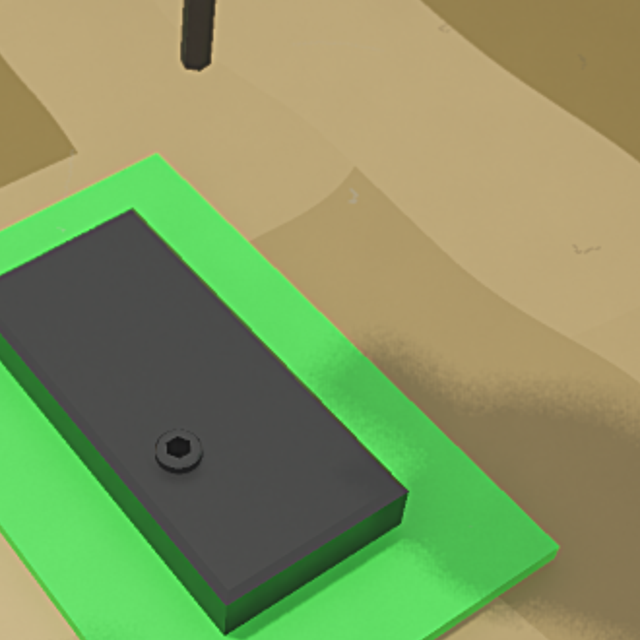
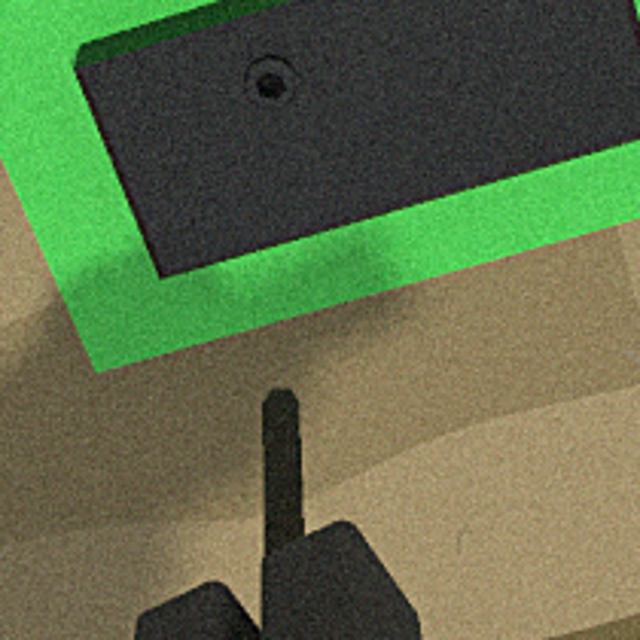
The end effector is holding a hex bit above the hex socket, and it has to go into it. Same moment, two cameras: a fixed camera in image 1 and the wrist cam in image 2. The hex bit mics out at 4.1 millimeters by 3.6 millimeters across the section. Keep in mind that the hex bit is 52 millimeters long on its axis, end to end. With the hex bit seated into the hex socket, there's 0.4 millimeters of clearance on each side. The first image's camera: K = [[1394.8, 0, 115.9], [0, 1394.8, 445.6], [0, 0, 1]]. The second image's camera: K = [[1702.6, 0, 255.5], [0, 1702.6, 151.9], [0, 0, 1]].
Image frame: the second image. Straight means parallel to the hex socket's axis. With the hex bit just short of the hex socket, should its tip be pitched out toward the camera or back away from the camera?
Back away from the camera
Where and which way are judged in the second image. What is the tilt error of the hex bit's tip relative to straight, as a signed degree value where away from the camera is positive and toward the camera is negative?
-2.6°
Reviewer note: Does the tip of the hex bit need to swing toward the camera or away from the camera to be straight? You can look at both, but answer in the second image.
The tip needs to swing 2.6° away from the camera.
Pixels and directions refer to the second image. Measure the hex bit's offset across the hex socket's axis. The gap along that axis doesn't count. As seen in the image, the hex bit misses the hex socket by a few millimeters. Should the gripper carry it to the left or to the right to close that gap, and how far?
To the left, 1 mm
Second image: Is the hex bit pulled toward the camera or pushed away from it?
pushed
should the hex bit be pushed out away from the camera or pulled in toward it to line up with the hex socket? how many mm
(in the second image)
pulled in toward the camera, 2 mm
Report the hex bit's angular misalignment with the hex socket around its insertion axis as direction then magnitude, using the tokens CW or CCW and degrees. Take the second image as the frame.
CCW 12.2
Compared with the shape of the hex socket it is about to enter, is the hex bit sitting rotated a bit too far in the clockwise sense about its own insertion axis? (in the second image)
No
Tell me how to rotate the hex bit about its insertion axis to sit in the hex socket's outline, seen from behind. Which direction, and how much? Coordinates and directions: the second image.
Clockwise, 12.2 degrees
